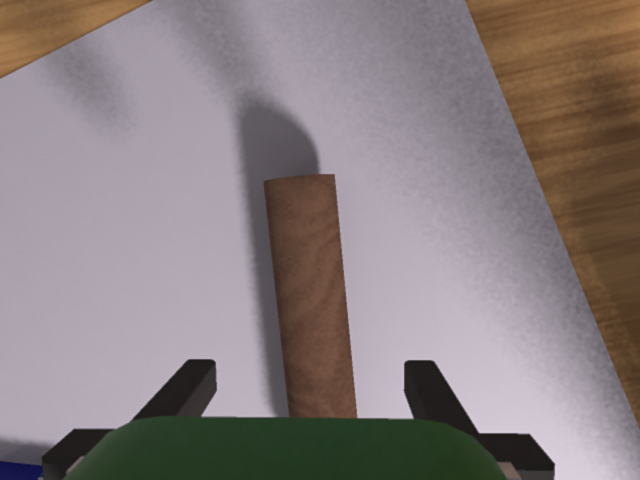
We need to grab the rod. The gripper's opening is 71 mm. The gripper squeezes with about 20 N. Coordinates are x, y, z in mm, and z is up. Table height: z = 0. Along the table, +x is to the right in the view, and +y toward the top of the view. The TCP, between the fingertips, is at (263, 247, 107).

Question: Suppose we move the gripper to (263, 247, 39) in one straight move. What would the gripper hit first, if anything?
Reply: Nothing

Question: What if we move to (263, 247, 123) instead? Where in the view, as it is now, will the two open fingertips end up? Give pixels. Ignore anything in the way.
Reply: (203, 395) and (411, 397)

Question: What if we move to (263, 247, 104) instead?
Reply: (219, 372) and (402, 373)

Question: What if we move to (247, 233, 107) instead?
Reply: (177, 410) and (360, 411)

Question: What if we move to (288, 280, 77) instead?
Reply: (290, 277) and (450, 276)

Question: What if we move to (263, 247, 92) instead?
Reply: (227, 359) and (397, 360)

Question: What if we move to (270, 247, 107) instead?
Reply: (236, 376) and (423, 377)

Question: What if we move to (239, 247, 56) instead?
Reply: (200, 332) and (338, 332)
